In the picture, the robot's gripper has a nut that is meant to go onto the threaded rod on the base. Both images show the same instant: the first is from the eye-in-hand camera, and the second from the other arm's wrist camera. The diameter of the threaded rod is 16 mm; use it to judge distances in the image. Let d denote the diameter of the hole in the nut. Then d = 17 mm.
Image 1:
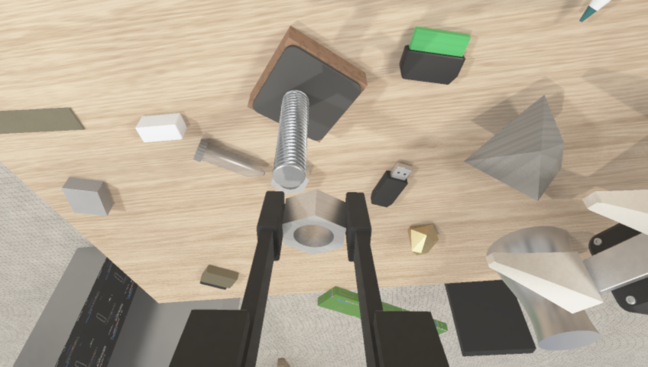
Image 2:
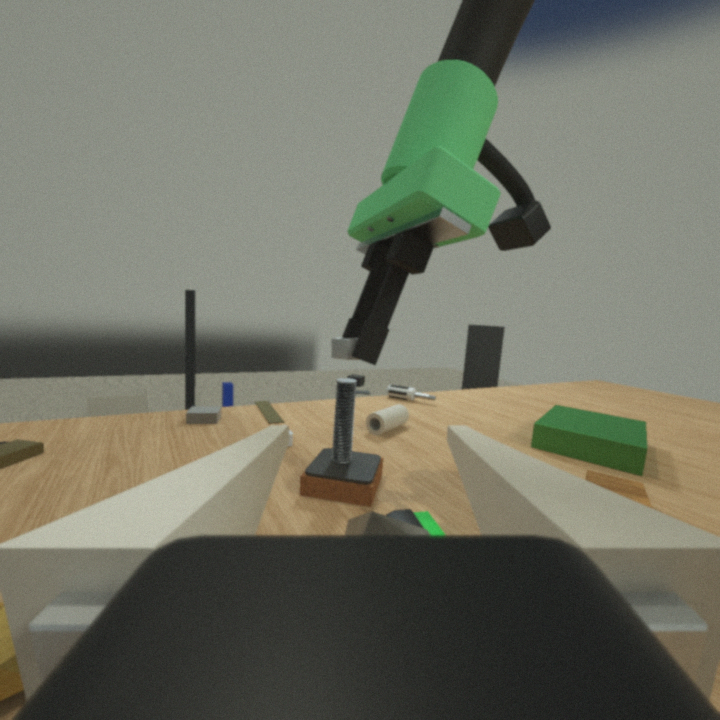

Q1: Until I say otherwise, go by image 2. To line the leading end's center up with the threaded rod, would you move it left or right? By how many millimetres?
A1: 2.8 mm left
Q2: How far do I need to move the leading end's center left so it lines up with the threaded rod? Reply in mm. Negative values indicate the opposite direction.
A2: 2.8
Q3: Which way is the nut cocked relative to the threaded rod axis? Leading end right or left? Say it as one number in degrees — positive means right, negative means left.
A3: 2
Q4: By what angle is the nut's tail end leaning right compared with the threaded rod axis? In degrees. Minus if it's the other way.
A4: -2
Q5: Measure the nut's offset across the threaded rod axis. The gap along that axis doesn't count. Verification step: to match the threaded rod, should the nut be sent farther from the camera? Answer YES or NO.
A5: YES
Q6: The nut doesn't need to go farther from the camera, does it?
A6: Yes, it does.
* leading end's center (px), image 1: (315, 210)
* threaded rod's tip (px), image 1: (288, 177)
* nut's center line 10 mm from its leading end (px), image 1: (314, 229)
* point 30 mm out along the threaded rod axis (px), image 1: (284, 229)
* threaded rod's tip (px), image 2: (346, 380)
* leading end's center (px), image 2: (351, 357)
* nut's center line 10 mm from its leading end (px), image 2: (352, 343)
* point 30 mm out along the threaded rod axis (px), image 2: (348, 340)
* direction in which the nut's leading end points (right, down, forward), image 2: [-0.03, 0.99, 0.11]
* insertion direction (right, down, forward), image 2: [-0.07, 0.99, 0.14]
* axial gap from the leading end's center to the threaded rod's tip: 18.6 mm
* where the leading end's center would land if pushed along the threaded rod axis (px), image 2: (350, 383)
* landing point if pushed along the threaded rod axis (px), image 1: (316, 179)
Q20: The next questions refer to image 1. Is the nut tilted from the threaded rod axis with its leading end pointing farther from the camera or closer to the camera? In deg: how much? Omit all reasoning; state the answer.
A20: 2° closer
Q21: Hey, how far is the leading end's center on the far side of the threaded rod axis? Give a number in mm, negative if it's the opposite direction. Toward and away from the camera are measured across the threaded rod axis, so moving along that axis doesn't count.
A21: 0.7
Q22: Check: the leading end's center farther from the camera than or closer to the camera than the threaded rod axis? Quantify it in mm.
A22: 0.7 mm farther
